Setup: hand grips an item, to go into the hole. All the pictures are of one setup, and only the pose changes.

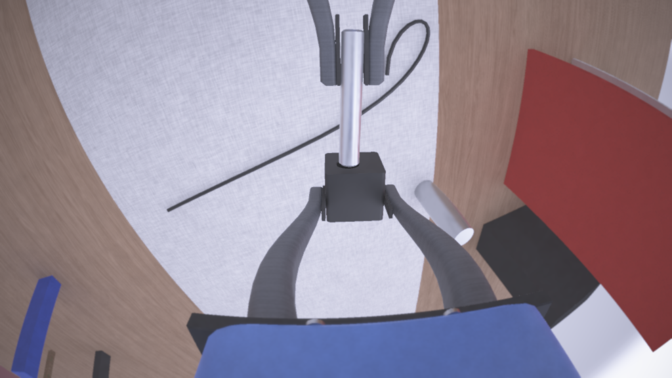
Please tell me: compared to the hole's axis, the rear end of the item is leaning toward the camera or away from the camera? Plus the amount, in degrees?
0 deg
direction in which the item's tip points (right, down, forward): [-0.02, 0.89, 0.46]
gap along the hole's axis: 4.2 mm

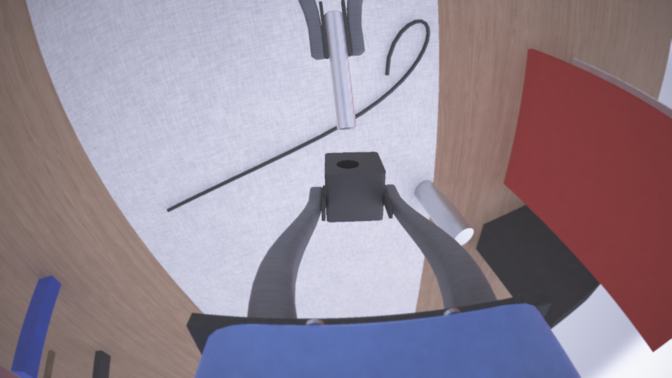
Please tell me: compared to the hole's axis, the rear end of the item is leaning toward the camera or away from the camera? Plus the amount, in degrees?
15 deg away
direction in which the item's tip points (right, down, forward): [0.11, 0.97, 0.22]
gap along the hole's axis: 18.2 mm

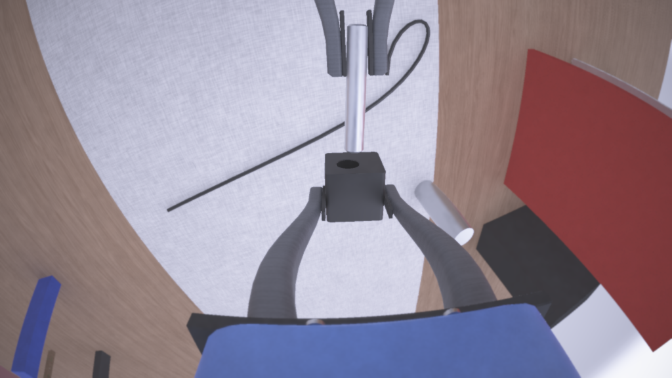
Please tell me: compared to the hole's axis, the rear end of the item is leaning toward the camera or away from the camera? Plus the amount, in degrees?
1 deg away
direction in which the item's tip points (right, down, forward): [-0.02, 0.90, 0.44]
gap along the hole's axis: 7.4 mm

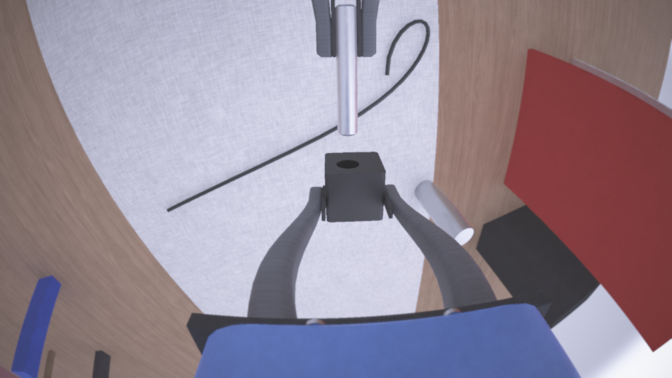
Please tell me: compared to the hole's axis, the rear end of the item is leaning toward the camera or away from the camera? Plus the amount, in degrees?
0 deg
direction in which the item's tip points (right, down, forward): [0.02, 0.89, 0.46]
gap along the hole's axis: 17.1 mm

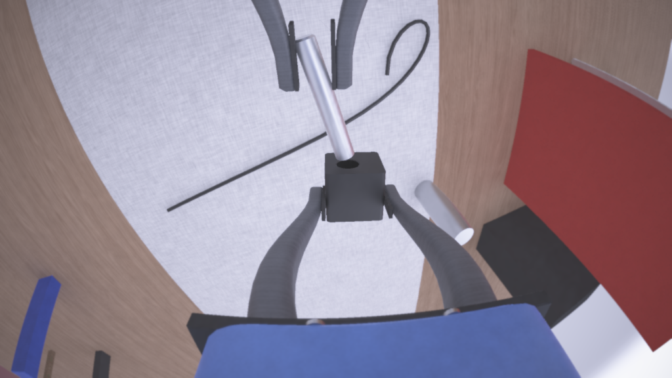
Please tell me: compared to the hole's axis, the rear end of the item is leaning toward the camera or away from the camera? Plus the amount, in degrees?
12 deg toward
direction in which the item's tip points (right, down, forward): [0.29, 0.74, 0.60]
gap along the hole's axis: 5.2 mm

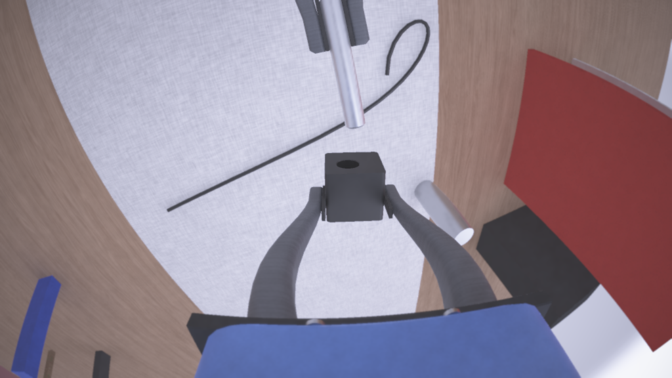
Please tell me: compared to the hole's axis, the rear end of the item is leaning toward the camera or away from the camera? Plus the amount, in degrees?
1 deg away
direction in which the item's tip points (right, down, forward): [0.20, 0.88, 0.44]
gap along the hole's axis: 21.9 mm

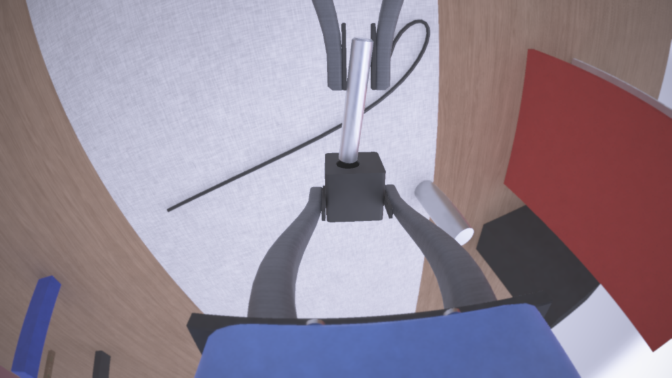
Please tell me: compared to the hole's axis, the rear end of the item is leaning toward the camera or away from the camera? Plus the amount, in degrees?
7 deg toward
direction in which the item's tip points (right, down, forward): [-0.09, 0.82, 0.56]
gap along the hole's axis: 1.2 mm

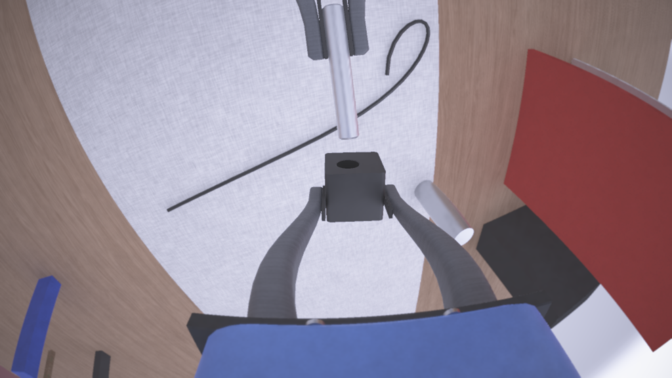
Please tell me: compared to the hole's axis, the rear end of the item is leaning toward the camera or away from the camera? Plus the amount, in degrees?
9 deg away
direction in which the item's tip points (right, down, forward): [0.12, 0.94, 0.31]
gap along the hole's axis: 18.0 mm
